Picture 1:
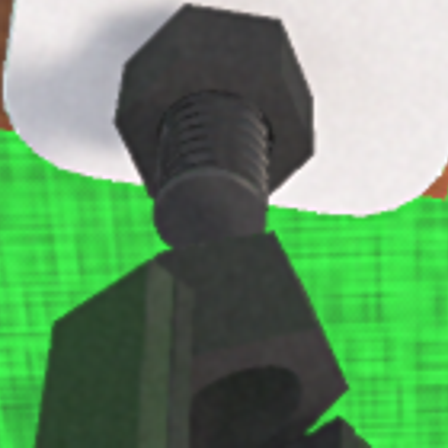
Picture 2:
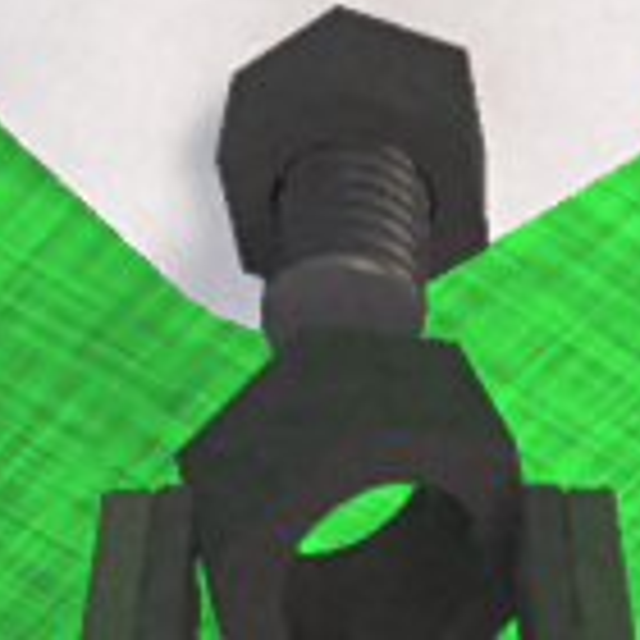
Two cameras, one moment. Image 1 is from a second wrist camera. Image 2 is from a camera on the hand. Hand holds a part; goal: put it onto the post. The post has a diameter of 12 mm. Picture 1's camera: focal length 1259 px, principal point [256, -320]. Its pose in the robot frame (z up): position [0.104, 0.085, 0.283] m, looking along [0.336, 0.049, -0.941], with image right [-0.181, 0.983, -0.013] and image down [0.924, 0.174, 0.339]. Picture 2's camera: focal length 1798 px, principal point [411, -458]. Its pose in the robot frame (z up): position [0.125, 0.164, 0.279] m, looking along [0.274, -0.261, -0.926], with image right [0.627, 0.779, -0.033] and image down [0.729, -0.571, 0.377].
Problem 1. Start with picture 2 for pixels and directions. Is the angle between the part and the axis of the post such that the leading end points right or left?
Left
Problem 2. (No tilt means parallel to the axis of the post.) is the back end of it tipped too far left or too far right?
right
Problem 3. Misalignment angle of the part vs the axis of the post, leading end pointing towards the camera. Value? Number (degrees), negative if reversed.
-12
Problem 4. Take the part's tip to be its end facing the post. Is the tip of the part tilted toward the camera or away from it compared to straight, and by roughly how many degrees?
Away from the camera, 12°
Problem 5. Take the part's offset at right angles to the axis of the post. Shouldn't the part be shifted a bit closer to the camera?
Yes
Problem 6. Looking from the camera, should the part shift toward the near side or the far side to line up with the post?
Near side
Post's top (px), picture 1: [209, 219]
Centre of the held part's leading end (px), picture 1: [197, 311]
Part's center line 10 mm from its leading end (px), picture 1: [233, 413]
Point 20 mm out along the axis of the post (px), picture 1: [198, 395]
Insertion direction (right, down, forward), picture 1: [0.01, -0.34, 0.94]
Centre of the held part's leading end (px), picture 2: [333, 464]
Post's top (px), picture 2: [341, 325]
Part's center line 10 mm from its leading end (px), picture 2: [382, 577]
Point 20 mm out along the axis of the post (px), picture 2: [318, 587]
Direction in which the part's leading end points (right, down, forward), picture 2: [-0.33, -0.20, 0.92]
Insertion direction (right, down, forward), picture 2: [0.03, -0.38, 0.93]
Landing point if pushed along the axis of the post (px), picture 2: [344, 336]
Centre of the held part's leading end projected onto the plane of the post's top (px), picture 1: [203, 225]
